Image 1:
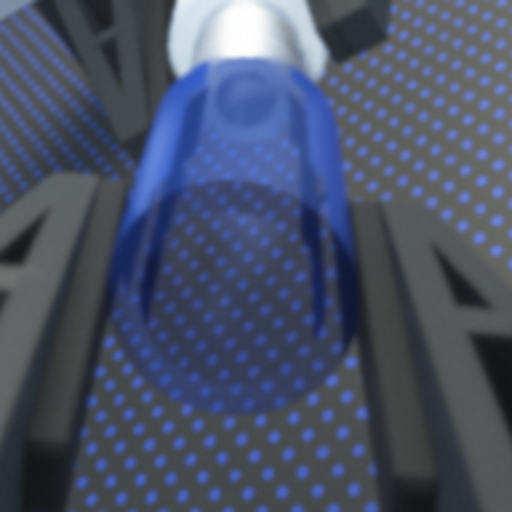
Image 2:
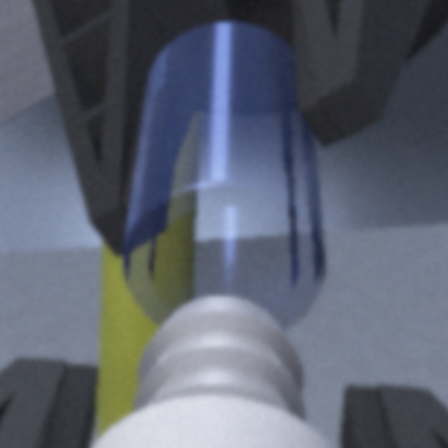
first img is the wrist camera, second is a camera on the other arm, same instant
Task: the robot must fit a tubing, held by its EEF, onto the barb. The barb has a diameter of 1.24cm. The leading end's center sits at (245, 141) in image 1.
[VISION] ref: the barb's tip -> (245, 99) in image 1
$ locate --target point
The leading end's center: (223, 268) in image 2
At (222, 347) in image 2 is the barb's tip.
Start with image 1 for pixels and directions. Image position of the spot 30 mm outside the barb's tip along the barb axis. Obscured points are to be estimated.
(238, 240)
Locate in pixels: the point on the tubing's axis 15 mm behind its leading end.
(239, 208)
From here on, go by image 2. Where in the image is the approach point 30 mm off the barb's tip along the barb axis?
(230, 156)
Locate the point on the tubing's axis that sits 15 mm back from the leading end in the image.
(226, 173)
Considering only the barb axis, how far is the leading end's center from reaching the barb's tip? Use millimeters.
10.8 mm
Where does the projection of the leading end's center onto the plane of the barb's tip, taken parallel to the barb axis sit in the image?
(220, 348)
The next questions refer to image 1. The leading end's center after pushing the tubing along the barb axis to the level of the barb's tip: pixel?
(247, 99)
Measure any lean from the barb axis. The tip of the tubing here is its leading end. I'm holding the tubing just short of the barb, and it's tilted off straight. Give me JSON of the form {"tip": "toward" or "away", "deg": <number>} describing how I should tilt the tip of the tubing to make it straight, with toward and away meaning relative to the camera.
{"tip": "toward", "deg": 2}
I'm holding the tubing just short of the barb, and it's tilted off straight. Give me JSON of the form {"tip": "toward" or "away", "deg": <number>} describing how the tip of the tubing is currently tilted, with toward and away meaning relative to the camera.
{"tip": "away", "deg": 2}
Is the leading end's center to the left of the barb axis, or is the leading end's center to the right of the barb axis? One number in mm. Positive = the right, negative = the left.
0.2
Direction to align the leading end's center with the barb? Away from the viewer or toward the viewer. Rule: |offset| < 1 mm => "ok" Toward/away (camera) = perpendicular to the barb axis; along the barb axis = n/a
ok
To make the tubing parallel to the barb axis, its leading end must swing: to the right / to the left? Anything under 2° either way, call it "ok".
ok
